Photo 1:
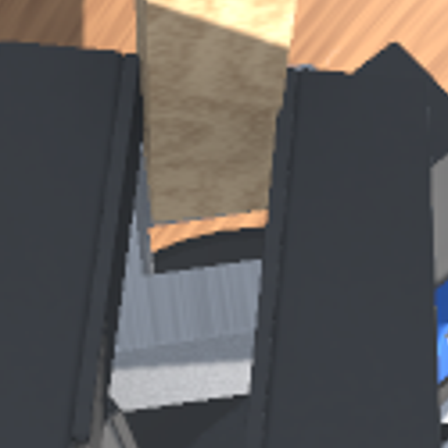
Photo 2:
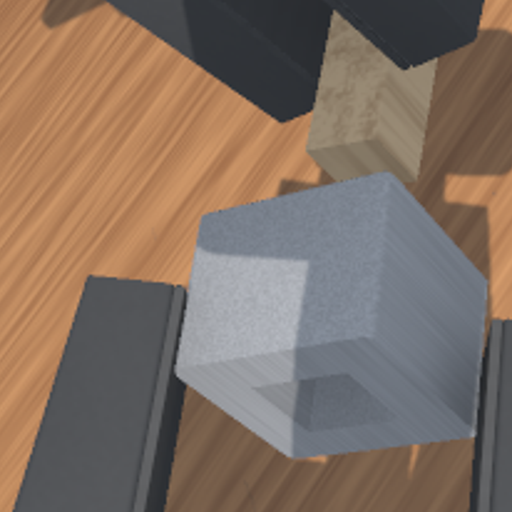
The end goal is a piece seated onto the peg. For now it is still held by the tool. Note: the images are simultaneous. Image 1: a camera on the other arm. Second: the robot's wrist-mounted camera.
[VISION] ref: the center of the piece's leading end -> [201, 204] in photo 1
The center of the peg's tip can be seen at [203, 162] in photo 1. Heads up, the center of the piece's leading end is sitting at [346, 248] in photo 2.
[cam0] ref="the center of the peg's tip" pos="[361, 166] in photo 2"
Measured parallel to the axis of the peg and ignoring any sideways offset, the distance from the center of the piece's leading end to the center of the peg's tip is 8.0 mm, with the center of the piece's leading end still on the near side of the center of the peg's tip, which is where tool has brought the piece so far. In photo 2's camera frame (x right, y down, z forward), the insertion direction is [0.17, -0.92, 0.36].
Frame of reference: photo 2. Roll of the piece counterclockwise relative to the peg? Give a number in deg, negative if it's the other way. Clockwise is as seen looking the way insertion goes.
0

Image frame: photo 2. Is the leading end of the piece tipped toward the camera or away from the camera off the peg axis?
Away

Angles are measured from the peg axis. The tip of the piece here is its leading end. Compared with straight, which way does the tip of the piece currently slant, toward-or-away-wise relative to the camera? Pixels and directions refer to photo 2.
Away from the camera

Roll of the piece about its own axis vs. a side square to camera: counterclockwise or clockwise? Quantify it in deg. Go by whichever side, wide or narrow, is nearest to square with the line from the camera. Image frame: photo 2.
34 degrees counterclockwise

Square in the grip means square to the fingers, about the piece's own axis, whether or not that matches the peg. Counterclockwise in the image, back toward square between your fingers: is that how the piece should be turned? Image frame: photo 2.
No

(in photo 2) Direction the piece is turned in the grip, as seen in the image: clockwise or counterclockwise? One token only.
counterclockwise

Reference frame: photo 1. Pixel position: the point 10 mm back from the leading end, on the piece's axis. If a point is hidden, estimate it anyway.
[211, 253]

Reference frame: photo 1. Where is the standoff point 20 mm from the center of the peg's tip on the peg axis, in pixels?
[199, 259]

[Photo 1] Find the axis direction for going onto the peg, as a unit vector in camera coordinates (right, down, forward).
[0.00, -0.36, -0.93]

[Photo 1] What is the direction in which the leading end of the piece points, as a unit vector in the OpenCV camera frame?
[-0.09, -0.39, -0.92]

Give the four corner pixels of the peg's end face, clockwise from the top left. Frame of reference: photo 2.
[305, 151], [376, 138], [417, 181], [347, 191]

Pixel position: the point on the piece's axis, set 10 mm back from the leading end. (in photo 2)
[333, 352]

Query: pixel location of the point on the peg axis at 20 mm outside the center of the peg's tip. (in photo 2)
[322, 377]

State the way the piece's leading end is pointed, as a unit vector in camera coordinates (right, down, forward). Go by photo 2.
[0.12, -0.90, 0.43]

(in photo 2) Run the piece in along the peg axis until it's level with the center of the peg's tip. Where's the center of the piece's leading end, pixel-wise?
[361, 166]

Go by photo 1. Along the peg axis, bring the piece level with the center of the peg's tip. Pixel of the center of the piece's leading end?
[203, 162]

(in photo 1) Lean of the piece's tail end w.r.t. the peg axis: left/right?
Right

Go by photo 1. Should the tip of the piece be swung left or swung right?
It should be swung right.
